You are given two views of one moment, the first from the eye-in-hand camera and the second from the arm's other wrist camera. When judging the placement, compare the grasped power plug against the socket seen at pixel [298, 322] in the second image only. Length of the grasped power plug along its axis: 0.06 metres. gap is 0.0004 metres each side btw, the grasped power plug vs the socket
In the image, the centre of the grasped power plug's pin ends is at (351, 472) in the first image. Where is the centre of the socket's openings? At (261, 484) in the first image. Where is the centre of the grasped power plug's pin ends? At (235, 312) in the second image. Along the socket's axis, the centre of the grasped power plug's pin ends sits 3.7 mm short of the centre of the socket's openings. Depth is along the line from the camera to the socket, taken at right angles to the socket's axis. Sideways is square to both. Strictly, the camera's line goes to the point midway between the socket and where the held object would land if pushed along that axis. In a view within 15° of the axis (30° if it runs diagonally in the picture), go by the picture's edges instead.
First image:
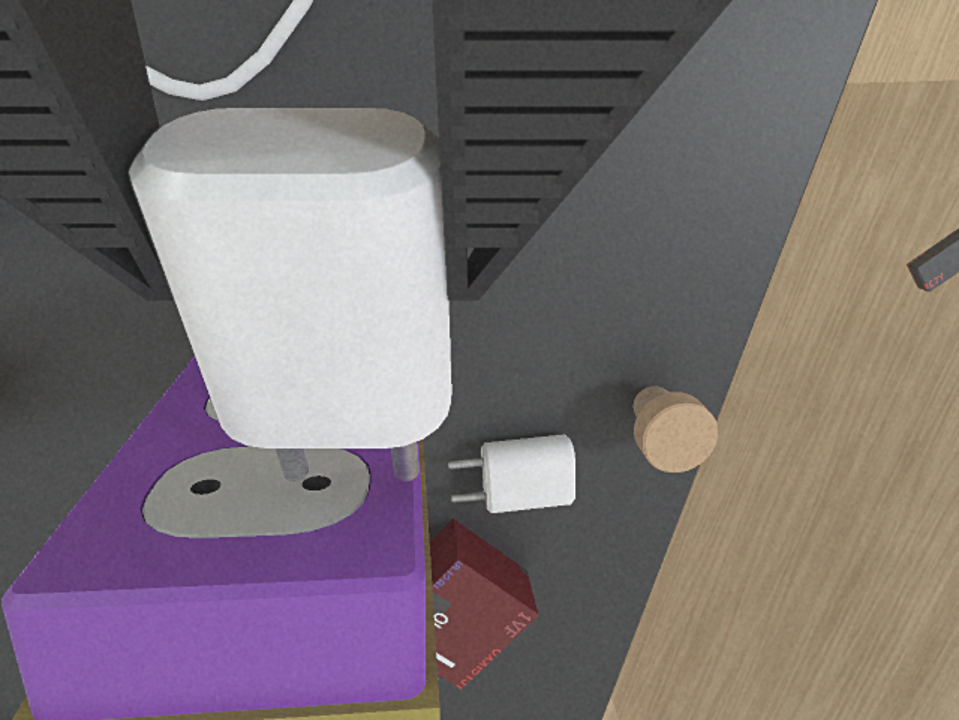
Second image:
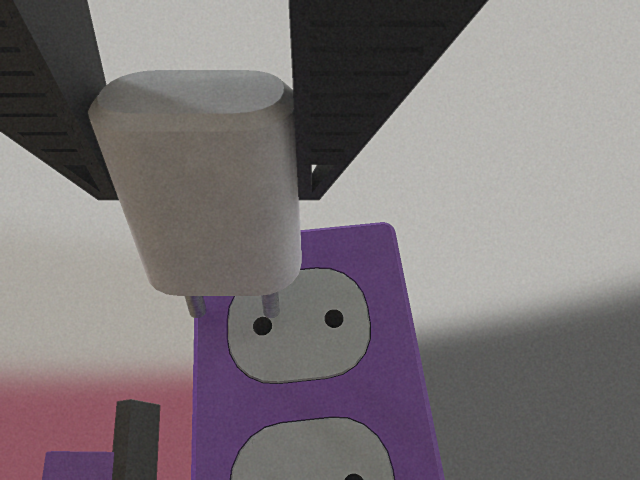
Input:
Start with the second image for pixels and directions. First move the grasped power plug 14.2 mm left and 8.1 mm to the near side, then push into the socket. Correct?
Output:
No. That move goes the wrong way. Tilt the grasped power plug's back end 10° left and 19° to the near side, pivoting on its tip. Twist it 6° counterclockwise, as seen from its back end. Shift the grasped power plug 14.2 mm right and 8.1 mm to the near side. Then guide it straight in.
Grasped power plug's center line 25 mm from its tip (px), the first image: (331, 366)
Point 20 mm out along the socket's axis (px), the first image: (250, 379)
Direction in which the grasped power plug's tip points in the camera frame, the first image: [0.00, 0.74, 0.67]
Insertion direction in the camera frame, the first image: [-0.02, 0.93, 0.36]
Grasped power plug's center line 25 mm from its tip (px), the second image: (221, 241)
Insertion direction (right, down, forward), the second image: [0.02, 0.44, 0.90]
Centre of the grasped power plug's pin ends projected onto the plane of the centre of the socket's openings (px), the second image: (237, 316)
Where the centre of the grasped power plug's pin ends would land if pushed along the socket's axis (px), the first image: (352, 491)
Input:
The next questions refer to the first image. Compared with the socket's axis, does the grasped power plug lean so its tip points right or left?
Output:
Right
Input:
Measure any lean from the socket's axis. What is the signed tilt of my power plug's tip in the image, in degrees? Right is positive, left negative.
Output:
7°
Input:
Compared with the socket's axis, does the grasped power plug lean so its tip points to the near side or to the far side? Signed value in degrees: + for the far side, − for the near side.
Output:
20
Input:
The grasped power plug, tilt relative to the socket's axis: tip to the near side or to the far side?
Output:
Far side
